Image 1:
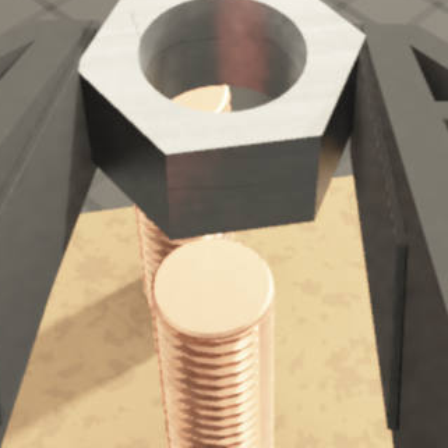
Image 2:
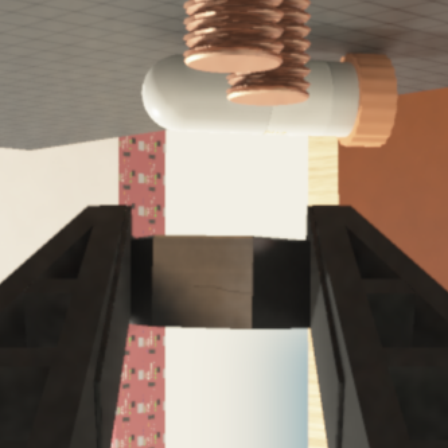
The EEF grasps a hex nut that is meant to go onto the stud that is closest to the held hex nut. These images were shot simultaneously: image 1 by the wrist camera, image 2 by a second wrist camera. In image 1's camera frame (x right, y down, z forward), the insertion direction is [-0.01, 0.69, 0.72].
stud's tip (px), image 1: [212, 284]
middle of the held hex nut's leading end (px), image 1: [223, 141]
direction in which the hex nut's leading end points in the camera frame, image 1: [-0.03, 0.69, 0.73]
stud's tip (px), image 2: [233, 64]
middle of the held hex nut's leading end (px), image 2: [220, 239]
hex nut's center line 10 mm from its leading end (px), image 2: [218, 324]
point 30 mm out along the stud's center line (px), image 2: [233, 318]
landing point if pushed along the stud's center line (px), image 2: [220, 63]
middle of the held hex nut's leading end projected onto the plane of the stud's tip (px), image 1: [228, 289]
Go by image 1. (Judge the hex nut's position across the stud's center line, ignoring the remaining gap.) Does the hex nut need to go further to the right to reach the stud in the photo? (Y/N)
N
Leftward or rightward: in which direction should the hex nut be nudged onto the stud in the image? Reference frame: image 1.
Leftward
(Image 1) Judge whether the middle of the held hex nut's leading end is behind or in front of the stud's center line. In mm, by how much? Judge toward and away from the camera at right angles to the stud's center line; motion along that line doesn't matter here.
1 mm in front
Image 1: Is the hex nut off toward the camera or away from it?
toward
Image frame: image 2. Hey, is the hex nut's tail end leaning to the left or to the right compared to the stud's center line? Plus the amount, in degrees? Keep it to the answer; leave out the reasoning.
1 deg left
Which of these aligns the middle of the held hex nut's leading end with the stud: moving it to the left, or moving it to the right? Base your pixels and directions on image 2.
right
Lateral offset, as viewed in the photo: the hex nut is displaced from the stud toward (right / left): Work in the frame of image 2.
Left
